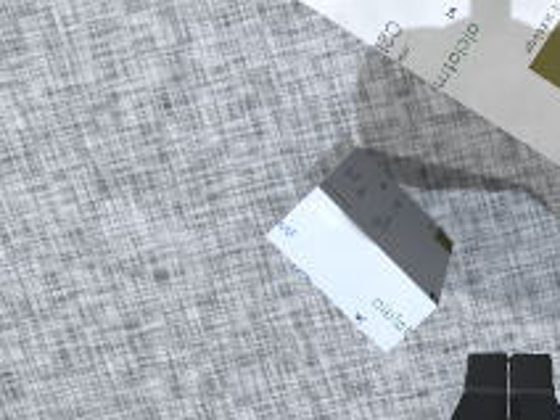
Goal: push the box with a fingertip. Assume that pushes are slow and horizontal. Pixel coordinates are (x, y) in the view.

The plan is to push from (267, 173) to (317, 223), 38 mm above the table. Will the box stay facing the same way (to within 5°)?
No.
